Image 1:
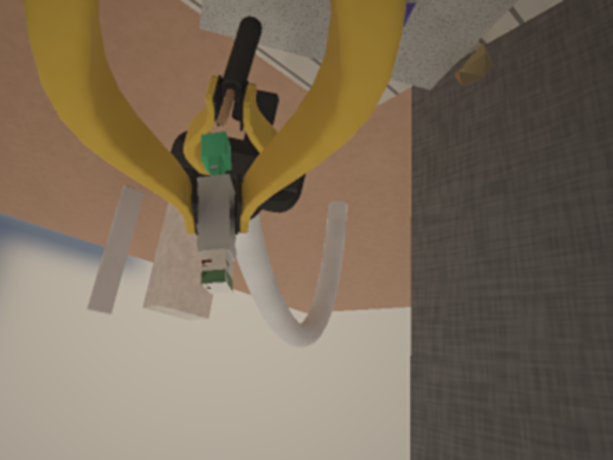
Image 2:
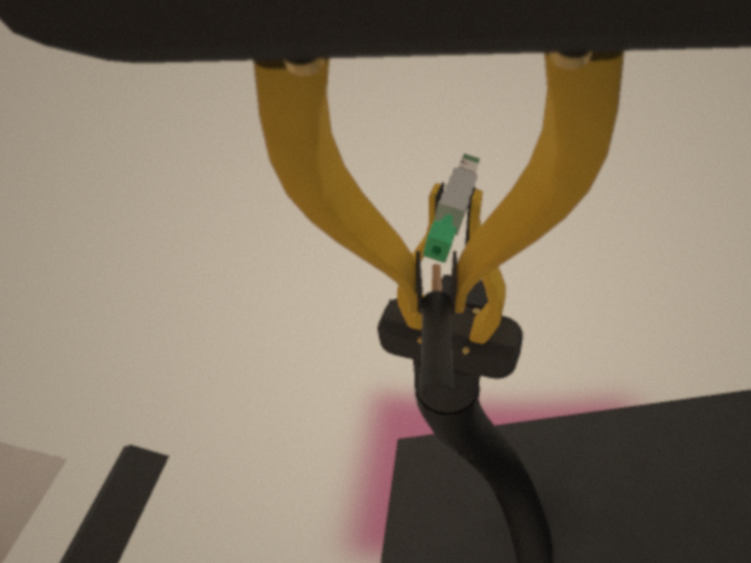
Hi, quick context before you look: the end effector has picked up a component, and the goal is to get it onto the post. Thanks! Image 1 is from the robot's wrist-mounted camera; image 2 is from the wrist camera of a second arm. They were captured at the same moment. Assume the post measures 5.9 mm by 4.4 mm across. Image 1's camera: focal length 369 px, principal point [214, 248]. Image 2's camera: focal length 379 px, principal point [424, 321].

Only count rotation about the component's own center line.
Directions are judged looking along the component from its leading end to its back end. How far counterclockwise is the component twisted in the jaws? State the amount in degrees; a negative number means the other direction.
-11.0
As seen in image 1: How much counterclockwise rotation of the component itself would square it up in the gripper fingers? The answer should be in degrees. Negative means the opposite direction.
-11.0
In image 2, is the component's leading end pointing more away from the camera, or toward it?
toward
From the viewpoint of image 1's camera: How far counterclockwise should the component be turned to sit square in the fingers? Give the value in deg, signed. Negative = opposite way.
-11.0
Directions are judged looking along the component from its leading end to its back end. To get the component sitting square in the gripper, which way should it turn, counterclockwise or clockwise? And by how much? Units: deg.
counterclockwise, 11.0°
